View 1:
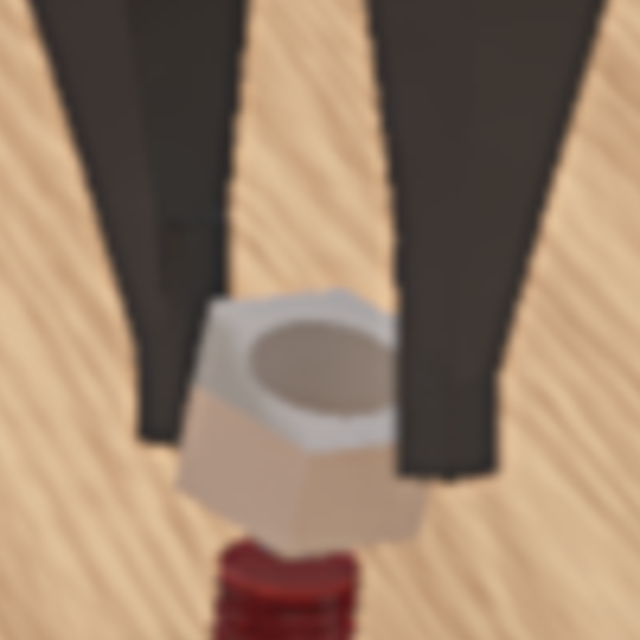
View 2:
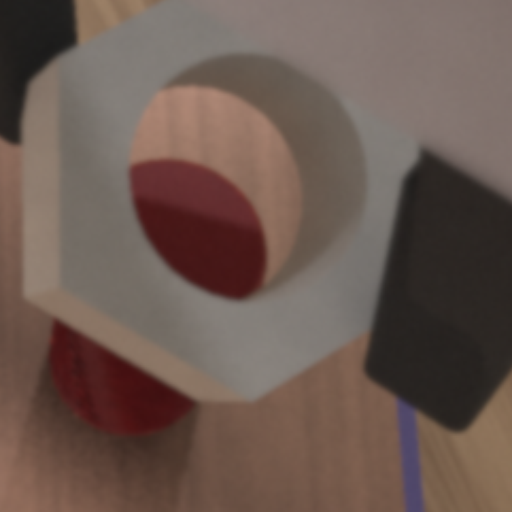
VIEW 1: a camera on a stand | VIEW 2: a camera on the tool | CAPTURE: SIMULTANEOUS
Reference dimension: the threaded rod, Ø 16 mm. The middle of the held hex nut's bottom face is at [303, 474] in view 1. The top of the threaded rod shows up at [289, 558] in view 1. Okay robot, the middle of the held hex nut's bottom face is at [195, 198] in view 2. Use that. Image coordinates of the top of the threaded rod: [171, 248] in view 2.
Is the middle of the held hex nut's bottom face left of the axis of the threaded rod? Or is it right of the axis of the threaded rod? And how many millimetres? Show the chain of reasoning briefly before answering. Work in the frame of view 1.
Bottom at [303, 474], threaded rod at [289, 558]
Gap along the axis ≈ 9.2 mm
Pushed straight on, it lands at [296, 556]
Its miss has a component of 6.6 px right
Scale that way ≈ 9.65 px/mm
Offset = 6.6 / 9.65 = 0.7 mm
So: 0.7 mm right
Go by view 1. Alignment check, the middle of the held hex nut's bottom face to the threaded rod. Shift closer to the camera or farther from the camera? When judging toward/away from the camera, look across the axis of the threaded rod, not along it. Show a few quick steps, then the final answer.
View 1: bottom at [303, 474], threaded rod at [289, 558]
View 2: bottom at [195, 198], threaded rod at [171, 248]
Let g be the gap along the axis, d the offset away from view 1's camera, and s the offset to the right in view 1
s ≈ 0.7 mm
In view 1 it looks 8.8 mm out along the axis: 0.92 g + 0.38 d = 8.8
In view 2 it looks 4.0 mm out along the axis: 0.34 g + 0.84 d + 0.41 s = 4.0
Solving: g = 9.3 mm, d = 0.7 mm
So: Closer
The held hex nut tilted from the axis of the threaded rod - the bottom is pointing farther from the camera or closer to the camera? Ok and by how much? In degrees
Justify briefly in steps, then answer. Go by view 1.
If it were straight, the held hex nut would be seen about 68° from end-on
It's seen about 54° from end-on
Its upper end leans 68 - 54 = 14° closer to the camera, so its bottom points farther from the camera
So: 14° farther
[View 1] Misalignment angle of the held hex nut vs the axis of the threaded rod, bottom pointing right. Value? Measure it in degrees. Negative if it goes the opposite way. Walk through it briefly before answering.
Bottom at [303, 474]
10 mm back along its center line: [321, 396]
If it were straight, that would be at [311, 383]
The difference has a component of 10.9 px right
At about 9.82 px/mm, that's 10.9 / 9.82 = 1.1 mm
Its upper end leans asin(1.1 / 10) = 6° that way, so its bottom points left
So: -6
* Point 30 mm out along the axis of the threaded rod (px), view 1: [313, 285]
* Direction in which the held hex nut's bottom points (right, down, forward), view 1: [-0.09, 0.72, 0.69]
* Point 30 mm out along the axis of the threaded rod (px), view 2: [231, 93]
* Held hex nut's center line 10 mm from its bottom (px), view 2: [234, 183]
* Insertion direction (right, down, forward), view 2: [-0.15, 0.26, 0.95]
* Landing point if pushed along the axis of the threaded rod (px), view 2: [179, 239]
